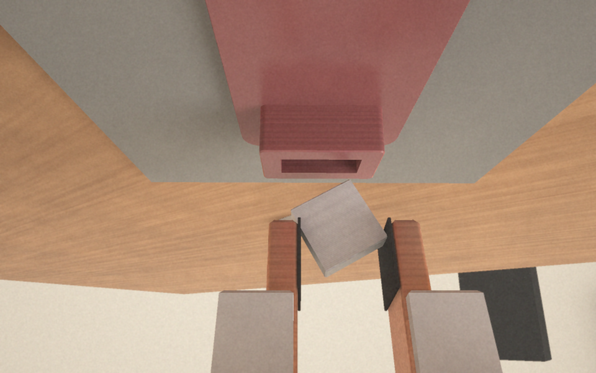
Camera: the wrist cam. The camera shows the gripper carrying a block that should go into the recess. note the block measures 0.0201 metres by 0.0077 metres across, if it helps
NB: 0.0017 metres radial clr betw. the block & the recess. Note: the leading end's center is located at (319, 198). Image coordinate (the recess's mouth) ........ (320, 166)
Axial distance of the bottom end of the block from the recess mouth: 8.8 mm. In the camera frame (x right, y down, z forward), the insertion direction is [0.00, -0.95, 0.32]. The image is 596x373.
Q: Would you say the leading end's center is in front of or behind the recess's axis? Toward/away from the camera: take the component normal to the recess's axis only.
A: Behind

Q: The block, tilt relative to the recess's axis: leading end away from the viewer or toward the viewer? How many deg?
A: Away, 5 degrees

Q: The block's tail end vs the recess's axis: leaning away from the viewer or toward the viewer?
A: Toward

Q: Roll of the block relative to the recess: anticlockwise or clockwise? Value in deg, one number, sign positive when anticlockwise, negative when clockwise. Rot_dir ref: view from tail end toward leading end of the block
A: 0

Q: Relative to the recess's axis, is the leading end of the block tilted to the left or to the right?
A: Left

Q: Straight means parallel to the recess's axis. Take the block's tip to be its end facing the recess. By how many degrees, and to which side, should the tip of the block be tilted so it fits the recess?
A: 29° to the right

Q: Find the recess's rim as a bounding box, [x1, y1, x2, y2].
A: [280, 159, 361, 173]

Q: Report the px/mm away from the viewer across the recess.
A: 1.2

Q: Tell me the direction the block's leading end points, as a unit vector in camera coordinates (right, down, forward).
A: [-0.48, -0.79, 0.37]

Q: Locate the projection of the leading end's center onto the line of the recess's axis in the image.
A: (320, 194)

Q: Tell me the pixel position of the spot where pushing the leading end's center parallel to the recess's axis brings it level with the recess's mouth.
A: (319, 171)
